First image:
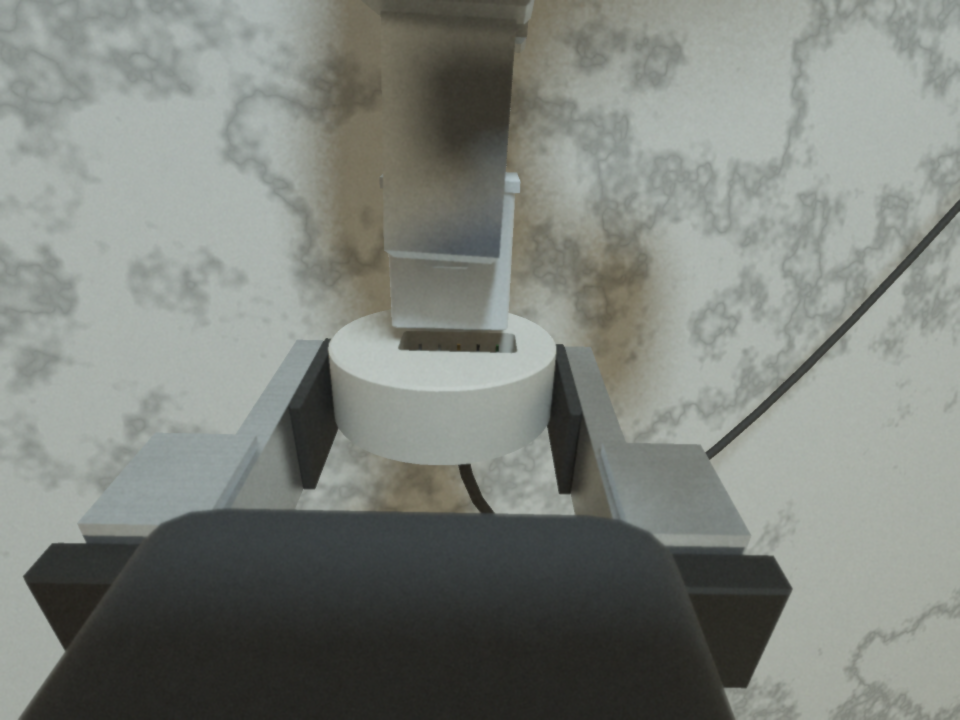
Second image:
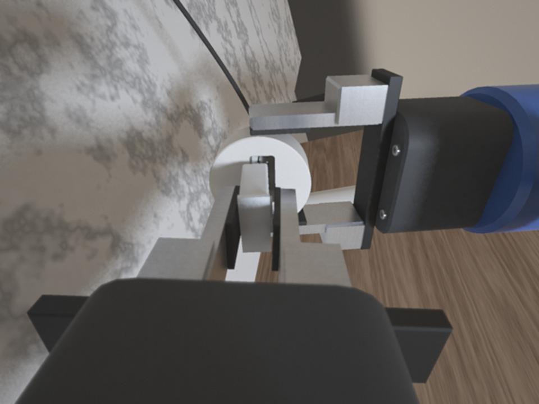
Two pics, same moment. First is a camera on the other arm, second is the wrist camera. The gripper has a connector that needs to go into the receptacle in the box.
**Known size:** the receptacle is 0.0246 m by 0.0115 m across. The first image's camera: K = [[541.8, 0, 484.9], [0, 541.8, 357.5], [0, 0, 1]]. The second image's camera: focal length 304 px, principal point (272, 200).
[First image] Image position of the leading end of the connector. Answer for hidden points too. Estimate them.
(451, 319)
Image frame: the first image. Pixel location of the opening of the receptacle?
(458, 341)
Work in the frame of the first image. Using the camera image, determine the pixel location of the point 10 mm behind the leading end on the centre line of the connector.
(451, 274)
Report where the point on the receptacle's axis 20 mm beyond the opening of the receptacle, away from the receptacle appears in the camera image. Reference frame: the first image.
(459, 247)
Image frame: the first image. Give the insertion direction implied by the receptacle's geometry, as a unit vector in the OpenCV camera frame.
[-0.03, 0.92, 0.40]
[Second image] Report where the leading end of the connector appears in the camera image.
(256, 187)
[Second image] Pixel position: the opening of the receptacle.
(263, 180)
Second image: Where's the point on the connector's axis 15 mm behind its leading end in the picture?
(255, 205)
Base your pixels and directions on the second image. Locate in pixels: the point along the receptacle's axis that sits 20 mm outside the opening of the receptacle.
(260, 203)
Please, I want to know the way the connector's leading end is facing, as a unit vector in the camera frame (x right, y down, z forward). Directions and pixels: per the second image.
[-0.04, -0.53, 0.85]
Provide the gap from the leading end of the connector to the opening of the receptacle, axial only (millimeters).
4 mm
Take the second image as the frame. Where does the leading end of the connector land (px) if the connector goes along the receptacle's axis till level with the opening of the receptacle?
(256, 183)
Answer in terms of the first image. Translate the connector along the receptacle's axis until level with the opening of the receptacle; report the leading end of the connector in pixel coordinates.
(451, 336)
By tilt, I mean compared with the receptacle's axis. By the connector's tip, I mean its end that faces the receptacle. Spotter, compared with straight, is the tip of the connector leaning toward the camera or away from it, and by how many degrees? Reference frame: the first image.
Away from the camera, 3°
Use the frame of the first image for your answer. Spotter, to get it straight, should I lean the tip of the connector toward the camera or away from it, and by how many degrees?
Toward the camera, 3°
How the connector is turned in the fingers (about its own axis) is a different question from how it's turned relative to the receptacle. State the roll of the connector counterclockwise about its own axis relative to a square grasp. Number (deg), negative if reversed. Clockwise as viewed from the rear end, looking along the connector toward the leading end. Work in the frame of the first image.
3
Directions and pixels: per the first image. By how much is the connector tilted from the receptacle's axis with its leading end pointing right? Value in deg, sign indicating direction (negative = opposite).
0
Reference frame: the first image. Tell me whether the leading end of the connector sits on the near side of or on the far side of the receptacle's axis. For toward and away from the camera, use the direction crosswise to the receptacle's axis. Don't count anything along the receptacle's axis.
far side
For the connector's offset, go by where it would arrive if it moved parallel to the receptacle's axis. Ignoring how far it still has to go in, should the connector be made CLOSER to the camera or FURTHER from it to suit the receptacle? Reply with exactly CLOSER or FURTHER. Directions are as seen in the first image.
CLOSER
